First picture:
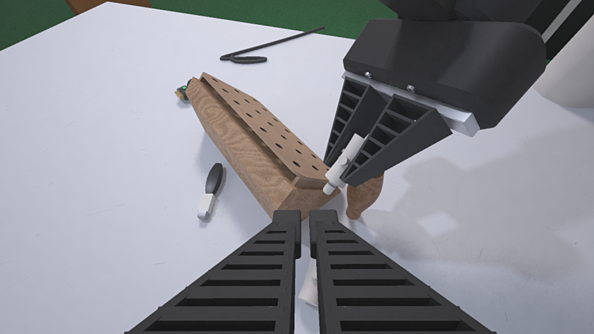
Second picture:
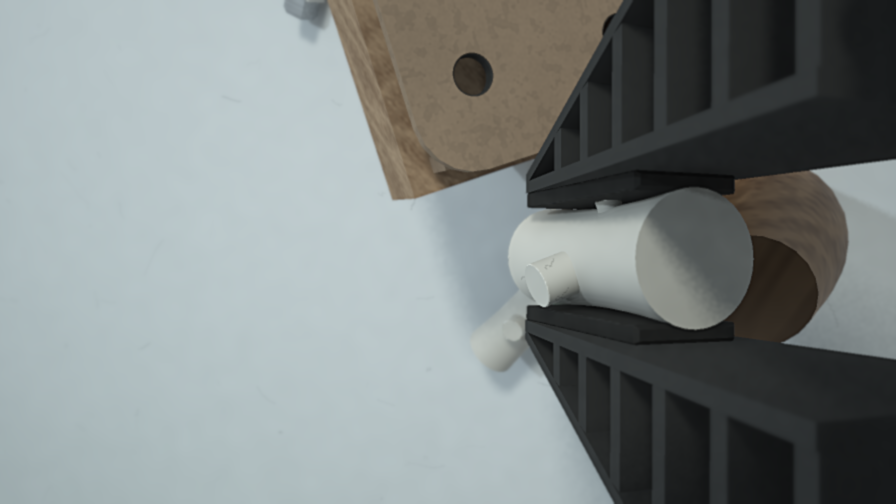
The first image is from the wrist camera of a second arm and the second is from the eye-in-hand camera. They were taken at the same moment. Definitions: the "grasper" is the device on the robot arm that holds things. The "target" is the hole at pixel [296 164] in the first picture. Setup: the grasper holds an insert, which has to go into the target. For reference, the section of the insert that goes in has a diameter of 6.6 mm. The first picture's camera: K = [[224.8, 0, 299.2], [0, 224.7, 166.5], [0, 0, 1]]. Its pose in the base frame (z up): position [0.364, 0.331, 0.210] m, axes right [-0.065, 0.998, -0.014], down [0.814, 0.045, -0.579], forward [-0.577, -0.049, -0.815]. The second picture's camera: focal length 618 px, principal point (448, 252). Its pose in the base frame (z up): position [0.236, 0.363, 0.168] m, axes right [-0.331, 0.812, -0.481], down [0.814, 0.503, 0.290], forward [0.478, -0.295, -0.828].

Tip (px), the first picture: (325, 192)
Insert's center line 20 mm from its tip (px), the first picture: (342, 170)
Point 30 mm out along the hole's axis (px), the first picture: (319, 133)
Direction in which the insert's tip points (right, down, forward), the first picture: [-0.55, 0.80, 0.23]
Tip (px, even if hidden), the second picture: (526, 256)
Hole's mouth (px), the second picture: (473, 74)
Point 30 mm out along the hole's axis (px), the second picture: (554, 25)
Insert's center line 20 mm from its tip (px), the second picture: (582, 257)
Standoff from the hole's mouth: 1.0 mm
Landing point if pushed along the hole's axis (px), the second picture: (524, 256)
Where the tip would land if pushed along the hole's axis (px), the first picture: (325, 193)

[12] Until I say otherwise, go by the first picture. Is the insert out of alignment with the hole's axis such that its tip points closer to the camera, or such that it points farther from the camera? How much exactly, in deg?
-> 2° closer

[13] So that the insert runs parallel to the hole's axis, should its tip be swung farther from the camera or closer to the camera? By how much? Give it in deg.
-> 2° farther

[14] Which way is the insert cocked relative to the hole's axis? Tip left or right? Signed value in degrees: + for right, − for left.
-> +3

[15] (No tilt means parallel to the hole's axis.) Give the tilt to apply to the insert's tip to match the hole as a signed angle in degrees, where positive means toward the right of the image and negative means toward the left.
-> -3°

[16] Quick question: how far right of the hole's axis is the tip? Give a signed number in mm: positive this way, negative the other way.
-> +30.2

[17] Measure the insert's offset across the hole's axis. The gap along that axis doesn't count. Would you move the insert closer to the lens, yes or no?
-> No

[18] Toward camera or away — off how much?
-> 14.4 mm toward the camera.

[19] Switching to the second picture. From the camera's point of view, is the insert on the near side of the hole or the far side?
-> The far side.
